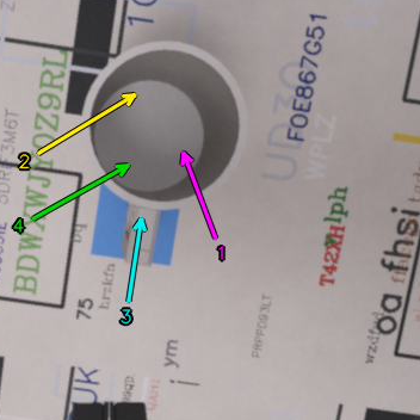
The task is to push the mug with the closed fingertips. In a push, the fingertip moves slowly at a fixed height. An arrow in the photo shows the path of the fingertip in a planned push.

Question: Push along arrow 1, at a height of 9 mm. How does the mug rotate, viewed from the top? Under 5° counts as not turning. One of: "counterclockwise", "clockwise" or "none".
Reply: counterclockwise
